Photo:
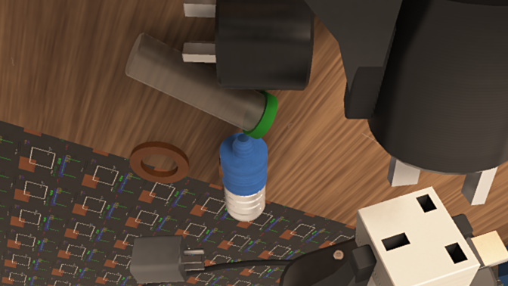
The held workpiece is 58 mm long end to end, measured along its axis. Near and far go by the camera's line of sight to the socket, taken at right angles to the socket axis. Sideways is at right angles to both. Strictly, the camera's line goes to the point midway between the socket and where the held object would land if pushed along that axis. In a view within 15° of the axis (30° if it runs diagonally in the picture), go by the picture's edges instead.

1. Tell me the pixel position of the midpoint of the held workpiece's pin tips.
[425, 179]
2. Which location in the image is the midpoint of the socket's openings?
[415, 235]
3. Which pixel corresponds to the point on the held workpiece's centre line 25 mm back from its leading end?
[444, 104]
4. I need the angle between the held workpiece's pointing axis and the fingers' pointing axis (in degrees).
23
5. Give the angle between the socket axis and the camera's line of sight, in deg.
32
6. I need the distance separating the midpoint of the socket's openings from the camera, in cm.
17.0 cm
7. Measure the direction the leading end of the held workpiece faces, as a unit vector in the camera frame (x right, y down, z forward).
[0.00, 0.76, 0.65]
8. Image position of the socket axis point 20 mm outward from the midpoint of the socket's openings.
[423, 202]
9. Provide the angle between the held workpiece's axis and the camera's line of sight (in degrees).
56
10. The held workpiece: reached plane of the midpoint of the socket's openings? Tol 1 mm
No
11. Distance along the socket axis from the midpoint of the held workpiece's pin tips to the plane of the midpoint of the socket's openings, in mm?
29 mm
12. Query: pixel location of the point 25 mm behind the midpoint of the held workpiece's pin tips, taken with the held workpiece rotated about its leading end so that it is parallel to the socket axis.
[439, 120]
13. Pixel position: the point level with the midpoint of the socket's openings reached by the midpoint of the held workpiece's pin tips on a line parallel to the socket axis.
[413, 230]
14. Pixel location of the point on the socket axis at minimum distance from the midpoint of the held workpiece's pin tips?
[428, 185]
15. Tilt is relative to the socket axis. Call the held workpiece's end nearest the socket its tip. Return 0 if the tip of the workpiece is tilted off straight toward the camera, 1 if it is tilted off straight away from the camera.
0
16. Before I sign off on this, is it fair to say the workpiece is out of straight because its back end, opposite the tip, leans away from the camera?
Yes
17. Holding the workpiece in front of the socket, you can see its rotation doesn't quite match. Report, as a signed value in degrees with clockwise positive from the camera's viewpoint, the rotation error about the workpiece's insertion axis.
+6 degrees
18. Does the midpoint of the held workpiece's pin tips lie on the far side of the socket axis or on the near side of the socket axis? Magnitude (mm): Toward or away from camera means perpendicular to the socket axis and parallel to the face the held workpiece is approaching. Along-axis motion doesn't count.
2 mm to the far side
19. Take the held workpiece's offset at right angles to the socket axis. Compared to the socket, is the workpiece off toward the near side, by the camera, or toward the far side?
Toward the far side, 2 mm.
